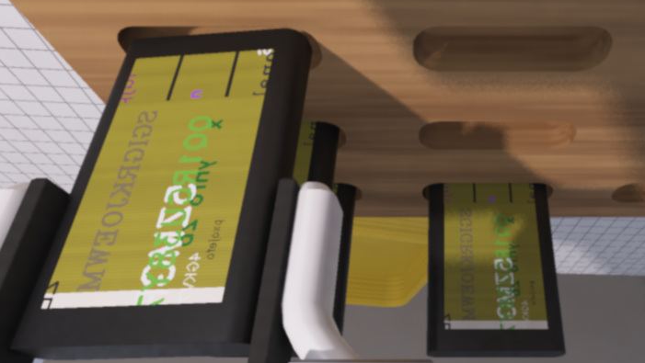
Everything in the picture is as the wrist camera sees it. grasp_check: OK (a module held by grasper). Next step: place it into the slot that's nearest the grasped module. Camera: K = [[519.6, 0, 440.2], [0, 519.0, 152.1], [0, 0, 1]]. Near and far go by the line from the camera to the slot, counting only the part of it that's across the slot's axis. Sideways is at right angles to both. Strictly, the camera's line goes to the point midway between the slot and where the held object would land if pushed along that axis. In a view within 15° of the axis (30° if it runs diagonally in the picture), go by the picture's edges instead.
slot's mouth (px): (221, 50)
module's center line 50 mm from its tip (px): (145, 324)
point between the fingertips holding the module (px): (179, 193)
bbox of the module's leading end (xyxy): [131, 27, 311, 69]
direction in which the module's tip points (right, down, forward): [-0.01, -0.85, 0.52]
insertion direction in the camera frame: [0.00, -0.85, 0.52]
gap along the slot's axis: 0.8 mm
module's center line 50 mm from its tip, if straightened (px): (141, 324)
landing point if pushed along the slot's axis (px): (222, 46)
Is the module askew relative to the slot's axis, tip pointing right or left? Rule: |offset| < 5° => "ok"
ok
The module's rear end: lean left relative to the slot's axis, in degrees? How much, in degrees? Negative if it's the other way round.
-1
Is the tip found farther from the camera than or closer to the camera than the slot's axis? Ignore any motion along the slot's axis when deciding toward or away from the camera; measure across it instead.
closer
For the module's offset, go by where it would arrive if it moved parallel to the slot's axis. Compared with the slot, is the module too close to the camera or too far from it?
Too close
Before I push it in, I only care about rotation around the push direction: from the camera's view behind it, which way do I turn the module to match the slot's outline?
Clockwise
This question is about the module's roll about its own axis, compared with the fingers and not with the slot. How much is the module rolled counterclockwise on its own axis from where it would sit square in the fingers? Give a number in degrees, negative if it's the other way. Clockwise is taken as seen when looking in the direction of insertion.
5
